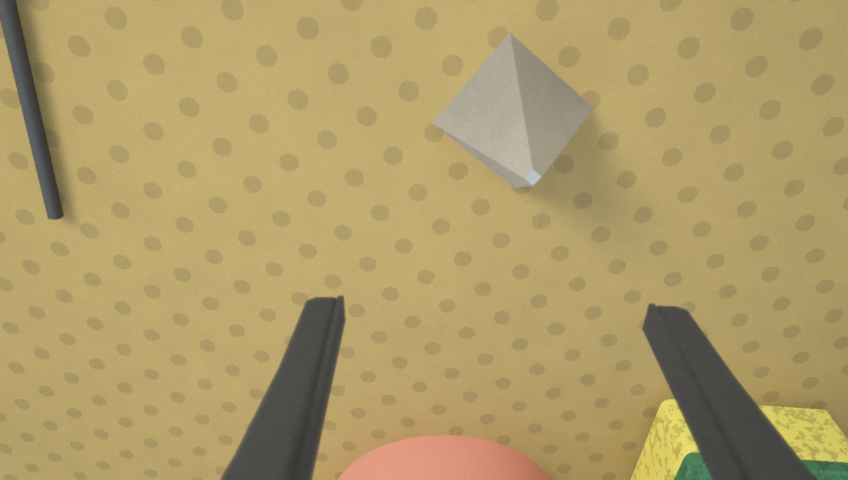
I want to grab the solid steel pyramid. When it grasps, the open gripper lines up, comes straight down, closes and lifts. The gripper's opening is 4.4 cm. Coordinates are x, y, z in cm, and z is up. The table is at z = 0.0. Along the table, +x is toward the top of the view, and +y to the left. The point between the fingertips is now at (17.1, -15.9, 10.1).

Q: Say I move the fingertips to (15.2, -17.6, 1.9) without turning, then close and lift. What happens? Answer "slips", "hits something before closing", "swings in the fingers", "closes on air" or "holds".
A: slips
